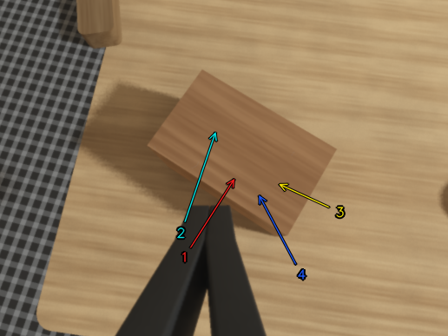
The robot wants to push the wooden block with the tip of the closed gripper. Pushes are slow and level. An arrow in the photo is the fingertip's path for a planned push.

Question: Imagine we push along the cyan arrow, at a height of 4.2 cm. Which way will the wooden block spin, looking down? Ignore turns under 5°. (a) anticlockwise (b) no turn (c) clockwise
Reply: c
